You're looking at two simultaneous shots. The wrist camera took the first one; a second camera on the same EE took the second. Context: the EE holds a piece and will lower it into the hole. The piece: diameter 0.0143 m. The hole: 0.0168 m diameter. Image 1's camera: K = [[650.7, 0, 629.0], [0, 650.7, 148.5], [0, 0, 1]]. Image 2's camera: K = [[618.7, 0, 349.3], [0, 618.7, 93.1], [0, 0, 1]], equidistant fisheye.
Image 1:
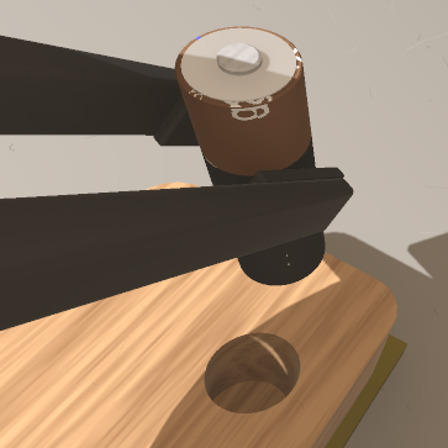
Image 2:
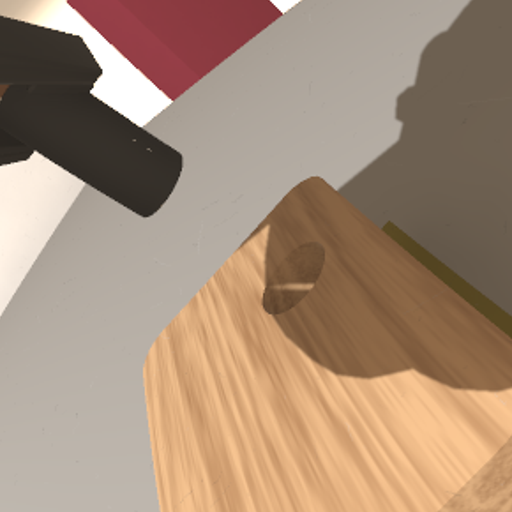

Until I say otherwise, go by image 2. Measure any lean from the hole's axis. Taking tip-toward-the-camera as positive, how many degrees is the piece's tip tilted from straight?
-7 degrees
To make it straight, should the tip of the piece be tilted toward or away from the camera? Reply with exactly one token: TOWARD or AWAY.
TOWARD
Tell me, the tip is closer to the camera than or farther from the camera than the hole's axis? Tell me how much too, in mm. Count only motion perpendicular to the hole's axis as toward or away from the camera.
farther, 11 mm
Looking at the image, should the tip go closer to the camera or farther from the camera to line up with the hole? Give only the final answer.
closer
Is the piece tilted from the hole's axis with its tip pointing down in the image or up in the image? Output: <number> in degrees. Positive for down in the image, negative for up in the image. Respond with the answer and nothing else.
-8
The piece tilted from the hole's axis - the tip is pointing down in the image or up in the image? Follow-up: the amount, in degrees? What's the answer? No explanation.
up, 8 deg
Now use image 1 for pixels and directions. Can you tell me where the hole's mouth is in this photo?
(253, 371)
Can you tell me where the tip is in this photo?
(283, 251)
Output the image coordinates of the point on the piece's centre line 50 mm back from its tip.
(240, 62)
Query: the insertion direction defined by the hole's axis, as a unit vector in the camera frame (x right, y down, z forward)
[-0.43, 0.64, 0.64]
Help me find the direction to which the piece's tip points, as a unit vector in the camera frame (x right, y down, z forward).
[-0.29, 0.60, 0.75]
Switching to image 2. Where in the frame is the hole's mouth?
(292, 277)
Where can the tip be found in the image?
(162, 185)
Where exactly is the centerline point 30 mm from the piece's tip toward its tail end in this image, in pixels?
(29, 99)
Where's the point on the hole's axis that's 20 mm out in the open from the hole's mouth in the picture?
(214, 215)
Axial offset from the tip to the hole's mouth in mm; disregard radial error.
28 mm
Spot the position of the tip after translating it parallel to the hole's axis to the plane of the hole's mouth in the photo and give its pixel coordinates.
(267, 270)
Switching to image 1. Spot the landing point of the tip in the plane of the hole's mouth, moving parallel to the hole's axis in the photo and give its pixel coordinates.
(271, 322)
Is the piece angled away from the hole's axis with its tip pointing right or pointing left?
right
